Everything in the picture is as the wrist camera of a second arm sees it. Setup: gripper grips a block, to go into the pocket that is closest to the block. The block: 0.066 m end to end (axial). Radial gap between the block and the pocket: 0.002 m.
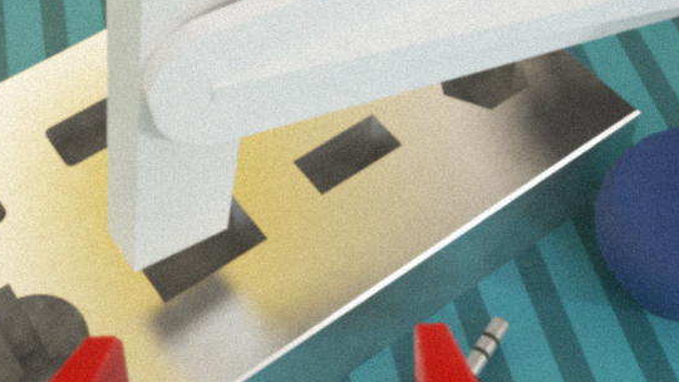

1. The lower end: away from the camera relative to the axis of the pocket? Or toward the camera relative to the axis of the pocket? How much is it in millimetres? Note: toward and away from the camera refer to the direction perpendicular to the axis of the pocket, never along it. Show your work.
Lower end at (168, 231), pocket at (198, 244)
Gap along the axis ≈ 12.7 mm
Pushed straight in, it lands at (179, 270)
Its miss has a component of 19.3 px toward the camera
Scale that way ≈ 4.89 px/mm
Offset = 19.3 / 4.89 = 3.9 mm
Answer: Toward, 3.9 mm

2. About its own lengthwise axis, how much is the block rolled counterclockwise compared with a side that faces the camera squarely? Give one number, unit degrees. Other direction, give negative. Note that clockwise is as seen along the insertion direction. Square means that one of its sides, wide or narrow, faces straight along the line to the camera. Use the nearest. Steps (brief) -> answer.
Across its lower end, its midline runs from (123, 251) to (210, 211)
Square to the camera, that would run from (118, 228) to (217, 233)
So it's rolled about 33° counterclockwise
Answer: 33

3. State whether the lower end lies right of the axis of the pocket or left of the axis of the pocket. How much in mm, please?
Left, 4.2 mm

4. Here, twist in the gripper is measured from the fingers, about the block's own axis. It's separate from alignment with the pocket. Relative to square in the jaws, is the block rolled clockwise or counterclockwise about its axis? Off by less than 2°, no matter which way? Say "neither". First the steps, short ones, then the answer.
Across its lower end, its midline runs from (123, 251) to (210, 211)
Square in the fingers, that would run from (119, 243) to (214, 219)
So it's rolled about 12° counterclockwise
Answer: Counterclockwise

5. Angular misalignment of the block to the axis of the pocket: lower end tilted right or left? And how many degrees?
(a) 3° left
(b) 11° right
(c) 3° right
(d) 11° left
d
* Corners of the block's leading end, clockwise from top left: (112, 233), (198, 194), (222, 229), (135, 270)
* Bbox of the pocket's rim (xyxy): [127, 190, 268, 303]
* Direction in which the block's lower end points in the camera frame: [-0.15, 0.64, 0.75]
